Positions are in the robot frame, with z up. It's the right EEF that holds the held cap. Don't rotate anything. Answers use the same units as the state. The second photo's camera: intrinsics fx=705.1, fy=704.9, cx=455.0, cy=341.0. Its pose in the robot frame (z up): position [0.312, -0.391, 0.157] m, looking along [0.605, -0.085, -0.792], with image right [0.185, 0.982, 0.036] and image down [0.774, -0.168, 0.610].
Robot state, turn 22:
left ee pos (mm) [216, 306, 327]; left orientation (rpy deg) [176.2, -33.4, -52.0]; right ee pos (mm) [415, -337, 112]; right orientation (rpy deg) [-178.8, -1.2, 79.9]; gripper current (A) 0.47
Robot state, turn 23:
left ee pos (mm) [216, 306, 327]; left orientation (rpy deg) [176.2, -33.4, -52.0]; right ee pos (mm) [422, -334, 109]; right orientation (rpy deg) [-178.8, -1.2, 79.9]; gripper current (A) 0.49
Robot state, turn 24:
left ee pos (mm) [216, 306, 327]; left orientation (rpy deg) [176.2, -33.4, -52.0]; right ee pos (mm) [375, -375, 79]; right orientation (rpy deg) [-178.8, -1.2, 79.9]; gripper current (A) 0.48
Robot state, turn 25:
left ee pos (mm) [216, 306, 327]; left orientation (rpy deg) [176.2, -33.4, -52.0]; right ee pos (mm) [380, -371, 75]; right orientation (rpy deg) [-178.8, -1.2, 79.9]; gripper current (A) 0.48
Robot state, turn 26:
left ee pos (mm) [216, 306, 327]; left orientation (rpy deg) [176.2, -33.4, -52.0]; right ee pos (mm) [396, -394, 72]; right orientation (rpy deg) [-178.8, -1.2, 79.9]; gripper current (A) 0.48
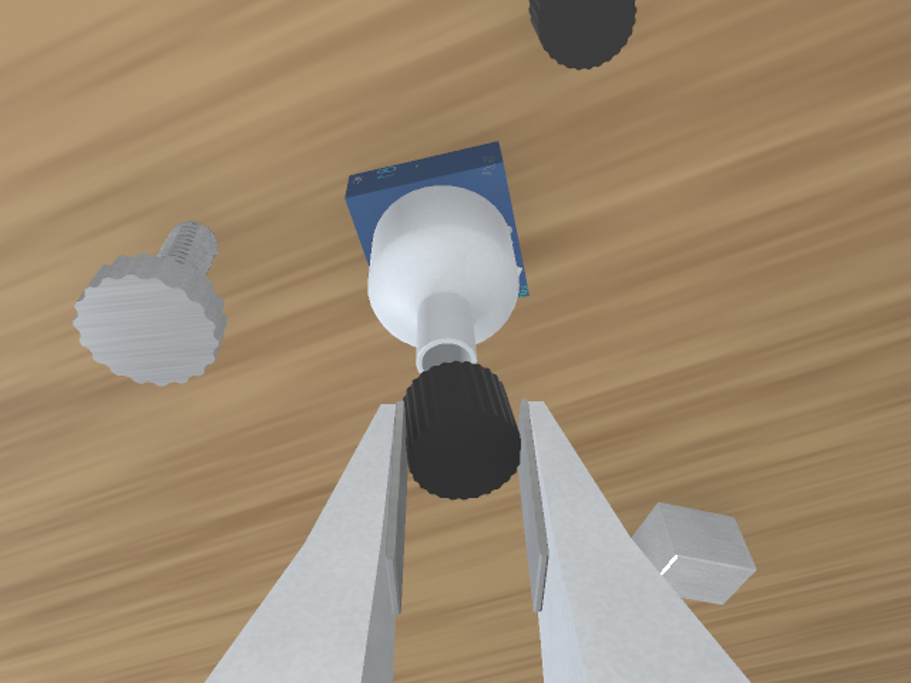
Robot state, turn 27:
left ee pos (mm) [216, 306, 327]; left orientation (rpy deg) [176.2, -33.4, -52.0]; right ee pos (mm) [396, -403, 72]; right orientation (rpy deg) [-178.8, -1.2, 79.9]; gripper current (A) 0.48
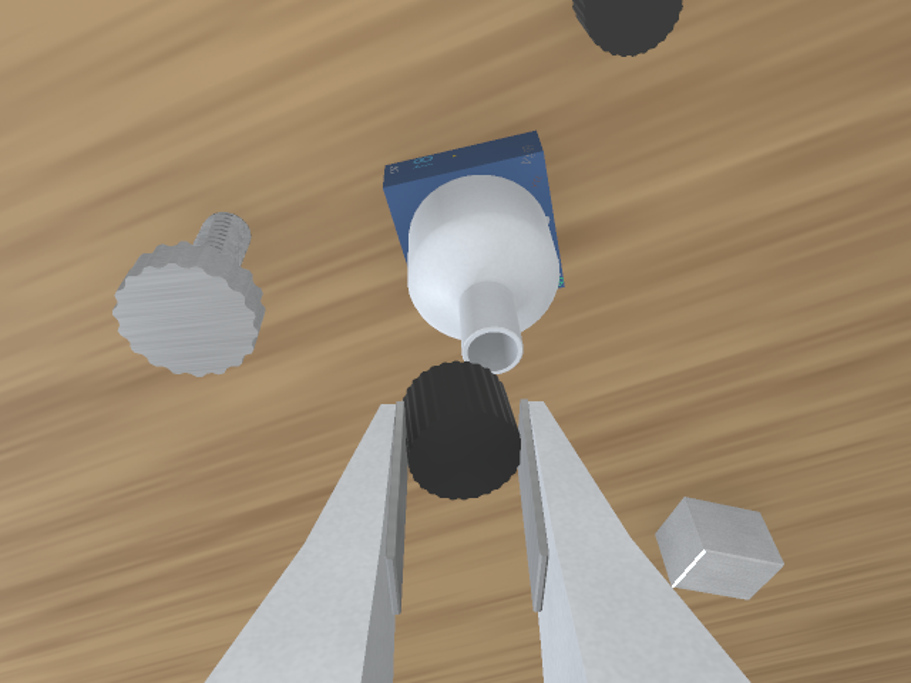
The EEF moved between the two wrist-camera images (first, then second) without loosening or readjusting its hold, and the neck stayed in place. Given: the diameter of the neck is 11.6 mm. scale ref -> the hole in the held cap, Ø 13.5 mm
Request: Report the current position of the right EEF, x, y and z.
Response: [396, -403, 72]
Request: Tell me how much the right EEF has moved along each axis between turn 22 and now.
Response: [-19, -66, -40]
